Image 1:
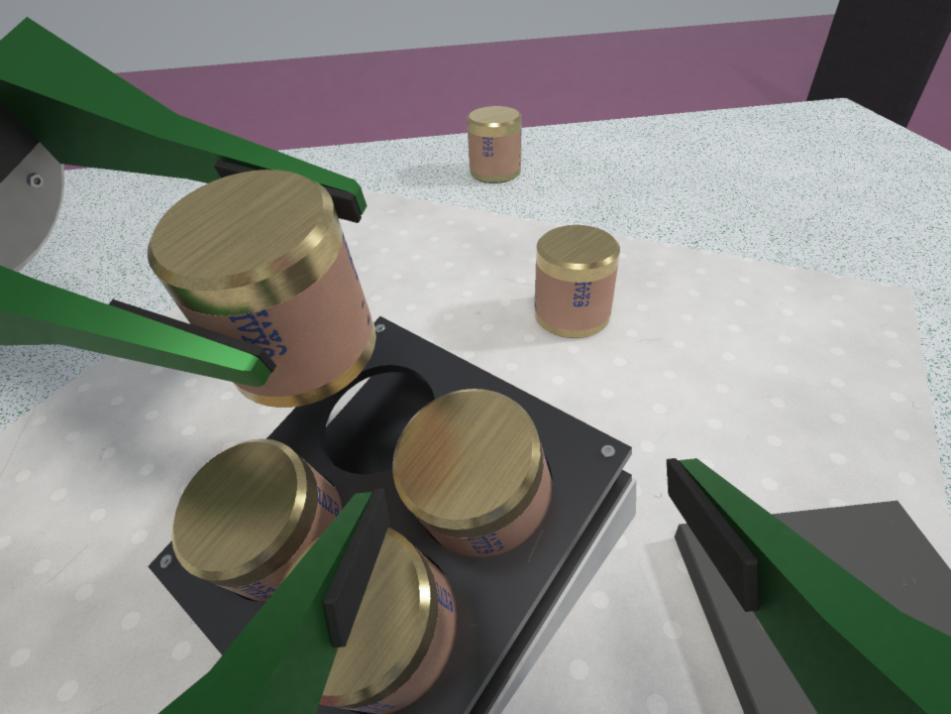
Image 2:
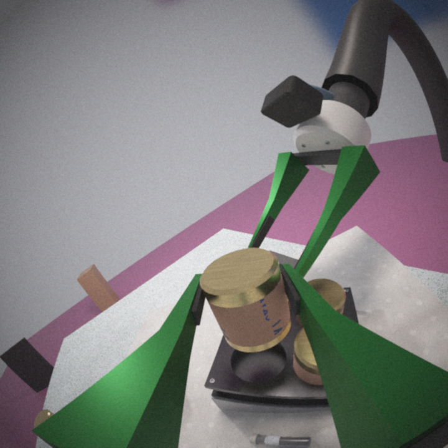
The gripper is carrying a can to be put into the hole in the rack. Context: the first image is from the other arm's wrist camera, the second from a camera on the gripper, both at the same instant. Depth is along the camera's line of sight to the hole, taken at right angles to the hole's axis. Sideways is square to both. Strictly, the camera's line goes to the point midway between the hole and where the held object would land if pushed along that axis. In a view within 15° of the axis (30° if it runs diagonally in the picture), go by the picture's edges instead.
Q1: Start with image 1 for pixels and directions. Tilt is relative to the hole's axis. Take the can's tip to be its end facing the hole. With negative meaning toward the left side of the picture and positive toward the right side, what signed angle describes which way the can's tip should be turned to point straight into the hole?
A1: +8°
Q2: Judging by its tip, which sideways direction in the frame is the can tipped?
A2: Left
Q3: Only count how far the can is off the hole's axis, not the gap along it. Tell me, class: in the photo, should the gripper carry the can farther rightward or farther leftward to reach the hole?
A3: It should carry it farther rightward.
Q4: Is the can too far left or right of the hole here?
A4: left
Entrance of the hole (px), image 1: (376, 416)
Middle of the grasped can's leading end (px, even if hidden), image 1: (305, 350)
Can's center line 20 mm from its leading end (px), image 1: (281, 304)
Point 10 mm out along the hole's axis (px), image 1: (366, 403)
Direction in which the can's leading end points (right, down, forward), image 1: [0.09, 0.63, 0.77]
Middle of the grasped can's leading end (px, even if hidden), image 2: (257, 327)
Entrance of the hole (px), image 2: (258, 358)
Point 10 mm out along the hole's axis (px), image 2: (257, 352)
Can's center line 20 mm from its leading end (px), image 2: (250, 305)
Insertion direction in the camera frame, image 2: [0.20, 0.90, 0.40]
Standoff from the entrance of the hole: 47.2 mm
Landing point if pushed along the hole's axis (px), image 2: (263, 360)
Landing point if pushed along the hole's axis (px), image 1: (364, 423)
